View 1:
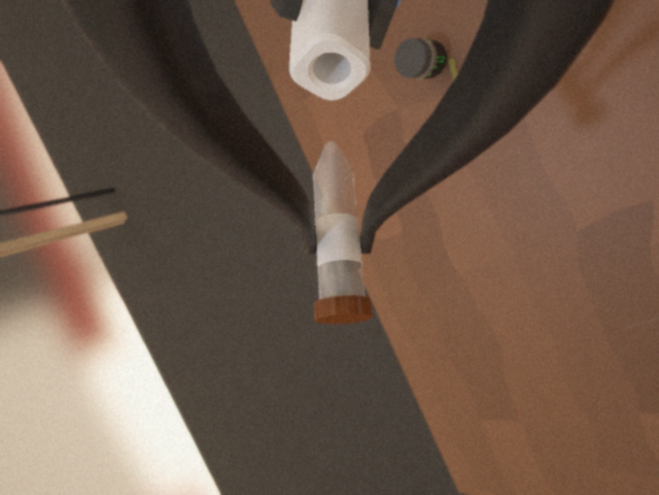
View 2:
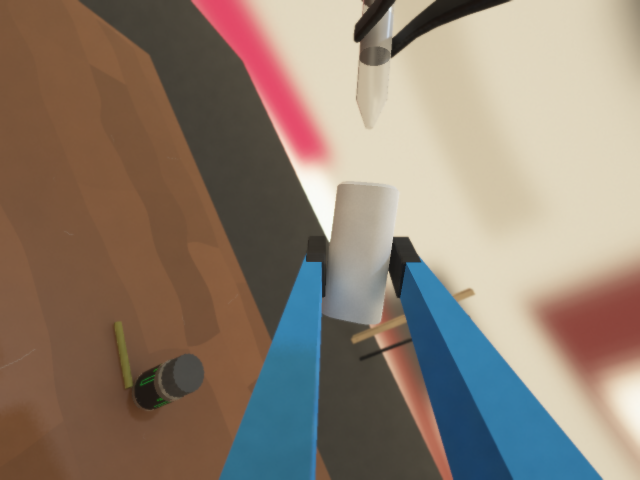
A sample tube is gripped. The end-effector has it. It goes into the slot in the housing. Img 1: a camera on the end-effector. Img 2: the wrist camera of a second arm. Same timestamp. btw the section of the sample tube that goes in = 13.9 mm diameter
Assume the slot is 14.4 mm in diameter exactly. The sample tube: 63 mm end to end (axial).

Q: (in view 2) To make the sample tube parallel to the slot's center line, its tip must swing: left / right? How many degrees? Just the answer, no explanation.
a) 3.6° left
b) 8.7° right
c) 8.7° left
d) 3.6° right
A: a
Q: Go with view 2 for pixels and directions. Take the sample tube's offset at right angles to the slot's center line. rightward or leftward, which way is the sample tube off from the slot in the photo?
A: leftward
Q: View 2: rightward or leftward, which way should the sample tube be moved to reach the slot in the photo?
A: rightward
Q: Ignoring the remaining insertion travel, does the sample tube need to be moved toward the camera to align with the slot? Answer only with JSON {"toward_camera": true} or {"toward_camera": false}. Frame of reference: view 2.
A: {"toward_camera": true}
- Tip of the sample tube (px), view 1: (331, 144)
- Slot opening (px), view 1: (331, 72)
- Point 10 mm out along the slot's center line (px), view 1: (331, 93)
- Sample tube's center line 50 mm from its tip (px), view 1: (340, 278)
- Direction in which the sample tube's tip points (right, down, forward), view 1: [-0.07, -0.94, 0.34]
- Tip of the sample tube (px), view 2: (369, 128)
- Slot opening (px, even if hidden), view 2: (368, 187)
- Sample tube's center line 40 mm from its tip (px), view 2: (376, 35)
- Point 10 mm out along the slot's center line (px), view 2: (371, 164)
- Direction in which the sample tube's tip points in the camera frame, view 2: [-0.07, 1.00, 0.07]
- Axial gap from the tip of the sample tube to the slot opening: 27.5 mm
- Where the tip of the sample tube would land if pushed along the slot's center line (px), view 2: (360, 188)
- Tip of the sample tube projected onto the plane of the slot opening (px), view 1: (331, 84)
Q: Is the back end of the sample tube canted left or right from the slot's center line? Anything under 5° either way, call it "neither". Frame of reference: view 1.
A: neither
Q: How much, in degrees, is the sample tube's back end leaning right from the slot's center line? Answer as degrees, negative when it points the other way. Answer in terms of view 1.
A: +3.9
